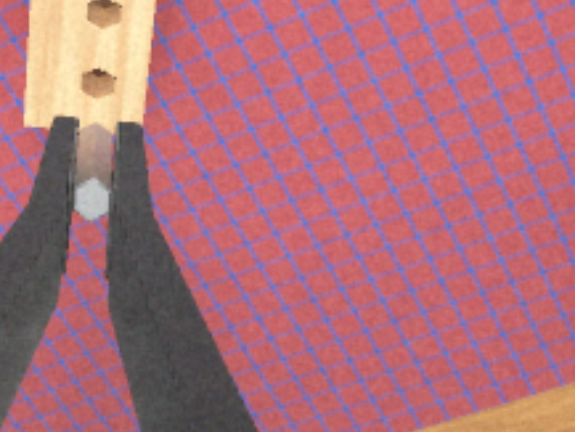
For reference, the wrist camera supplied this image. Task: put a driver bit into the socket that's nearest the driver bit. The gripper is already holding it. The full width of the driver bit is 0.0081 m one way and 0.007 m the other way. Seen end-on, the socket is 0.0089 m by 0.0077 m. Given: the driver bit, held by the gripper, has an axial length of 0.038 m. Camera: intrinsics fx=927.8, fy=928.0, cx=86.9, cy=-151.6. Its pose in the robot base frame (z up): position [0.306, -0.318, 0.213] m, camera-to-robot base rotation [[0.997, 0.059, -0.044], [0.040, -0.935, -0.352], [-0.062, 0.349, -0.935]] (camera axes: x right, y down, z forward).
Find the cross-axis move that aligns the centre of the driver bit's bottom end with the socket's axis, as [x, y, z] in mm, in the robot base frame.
[-0.2, 3.0, 0.0]
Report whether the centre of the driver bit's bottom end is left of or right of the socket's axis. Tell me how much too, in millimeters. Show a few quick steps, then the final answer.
Tip at (94, 139), socket at (97, 84)
Gap along the axis ≈ 16.2 mm
Pushed straight in, it lands at (98, 95)
Its miss has a component of 1.4 px right
Scale that way ≈ 4.22 px/mm
Offset = 1.4 / 4.22 = 0.3 mm
Answer: Right, 0.3 mm
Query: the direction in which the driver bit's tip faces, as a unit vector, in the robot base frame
[-0.02, -0.37, -0.93]
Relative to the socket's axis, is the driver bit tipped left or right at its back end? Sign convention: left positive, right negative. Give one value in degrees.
-1
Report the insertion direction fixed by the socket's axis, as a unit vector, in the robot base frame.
[0.00, 0.00, -1.00]
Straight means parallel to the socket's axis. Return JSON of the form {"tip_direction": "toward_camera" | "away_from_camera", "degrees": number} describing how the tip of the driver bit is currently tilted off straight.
{"tip_direction": "away_from_camera", "degrees": 22}
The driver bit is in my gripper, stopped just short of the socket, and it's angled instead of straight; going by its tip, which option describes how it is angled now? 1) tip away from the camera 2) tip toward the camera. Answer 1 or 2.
1
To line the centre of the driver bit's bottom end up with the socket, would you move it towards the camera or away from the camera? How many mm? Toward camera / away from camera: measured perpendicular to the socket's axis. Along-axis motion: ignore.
Towards, 3.0 mm
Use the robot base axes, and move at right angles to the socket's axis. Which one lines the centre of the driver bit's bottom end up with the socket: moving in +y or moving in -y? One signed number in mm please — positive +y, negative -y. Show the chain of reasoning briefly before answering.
Move right ≈ -0.3 mm, along [1.00, -0.03, 0.00]
Move away from the camera ≈ -3.0 mm, along [-0.03, -1.00, 0.00]
y: -0.3 × -0.03 + -3.0 × -1.0 = 3.0 mm
Answer: +3.0
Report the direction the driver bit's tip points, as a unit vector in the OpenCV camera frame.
[0.02, 0.02, 1.00]
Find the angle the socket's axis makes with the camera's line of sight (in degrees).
35°
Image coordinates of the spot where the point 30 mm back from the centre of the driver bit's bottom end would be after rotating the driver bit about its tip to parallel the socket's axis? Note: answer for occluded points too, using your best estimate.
(85, 240)
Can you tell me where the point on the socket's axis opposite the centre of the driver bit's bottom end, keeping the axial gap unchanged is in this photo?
(93, 127)
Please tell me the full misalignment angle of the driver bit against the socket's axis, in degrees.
22°
